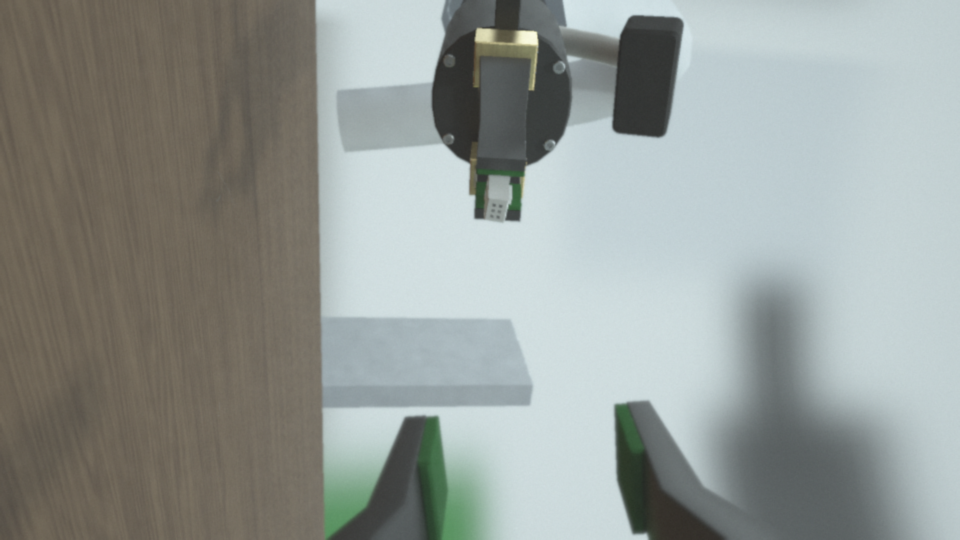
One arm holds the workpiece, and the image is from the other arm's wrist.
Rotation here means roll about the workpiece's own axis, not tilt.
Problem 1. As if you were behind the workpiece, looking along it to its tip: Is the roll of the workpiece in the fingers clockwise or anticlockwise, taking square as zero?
Anticlockwise
